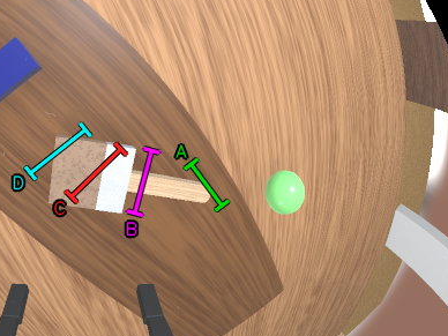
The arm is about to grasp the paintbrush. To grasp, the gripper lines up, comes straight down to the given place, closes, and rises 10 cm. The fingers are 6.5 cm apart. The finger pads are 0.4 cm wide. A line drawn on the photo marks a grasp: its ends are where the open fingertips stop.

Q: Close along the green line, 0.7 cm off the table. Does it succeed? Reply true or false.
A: false
